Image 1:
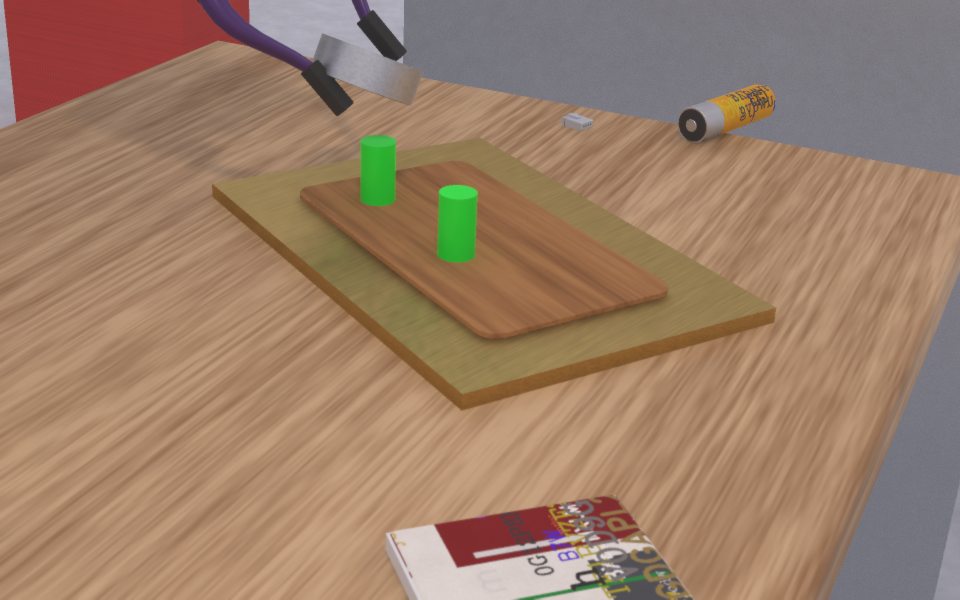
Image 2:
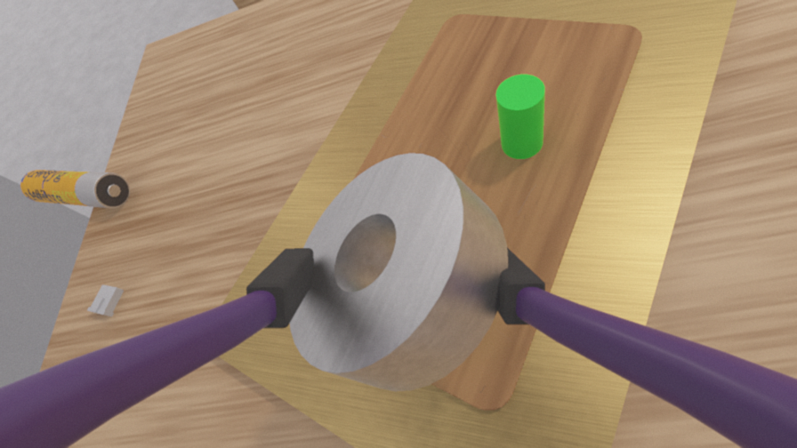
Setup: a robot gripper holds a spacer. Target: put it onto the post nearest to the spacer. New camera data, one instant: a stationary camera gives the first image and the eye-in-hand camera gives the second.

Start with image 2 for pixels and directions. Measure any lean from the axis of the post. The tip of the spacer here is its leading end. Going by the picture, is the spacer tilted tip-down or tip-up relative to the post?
tip-down
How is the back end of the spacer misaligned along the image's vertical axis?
Tilted up
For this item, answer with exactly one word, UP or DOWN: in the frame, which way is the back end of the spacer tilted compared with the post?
UP
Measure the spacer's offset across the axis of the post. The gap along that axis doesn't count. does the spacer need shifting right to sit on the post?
yes
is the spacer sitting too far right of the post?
no
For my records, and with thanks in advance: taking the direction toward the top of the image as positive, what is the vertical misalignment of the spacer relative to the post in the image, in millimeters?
-11 mm
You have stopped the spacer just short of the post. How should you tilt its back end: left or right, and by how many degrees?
Right, 24°
